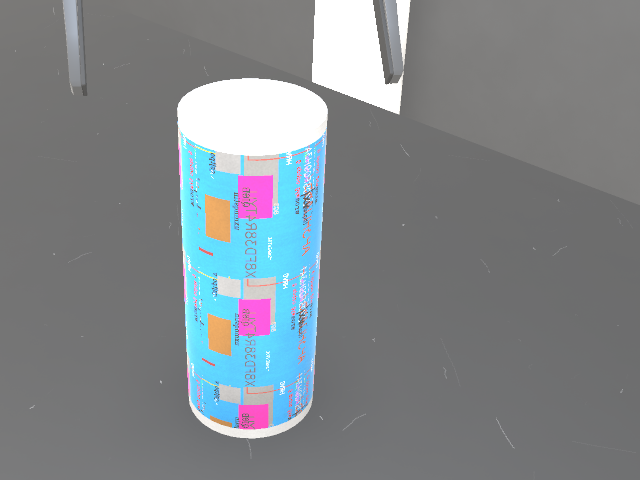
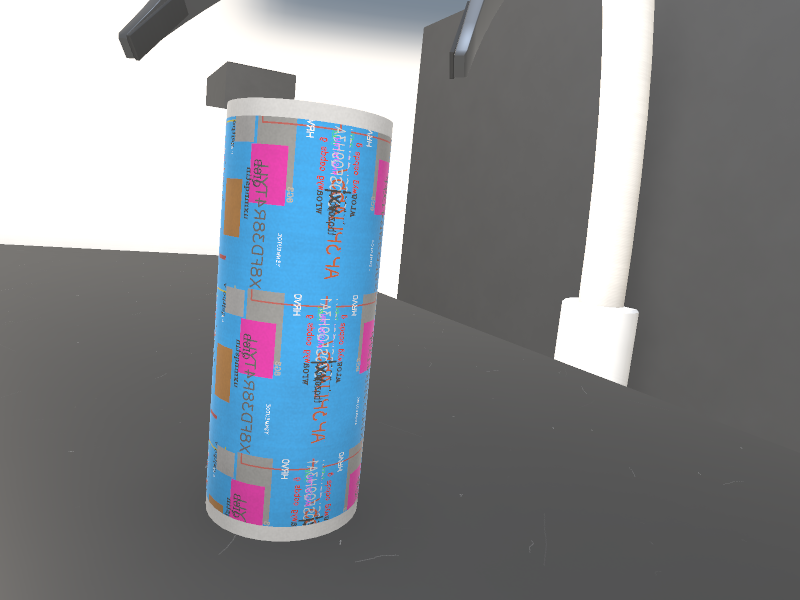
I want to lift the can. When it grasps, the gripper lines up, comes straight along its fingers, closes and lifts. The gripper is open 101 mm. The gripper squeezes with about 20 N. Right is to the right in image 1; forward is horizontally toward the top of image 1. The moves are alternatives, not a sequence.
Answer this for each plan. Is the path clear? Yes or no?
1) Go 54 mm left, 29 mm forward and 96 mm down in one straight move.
No
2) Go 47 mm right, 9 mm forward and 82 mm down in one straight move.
No
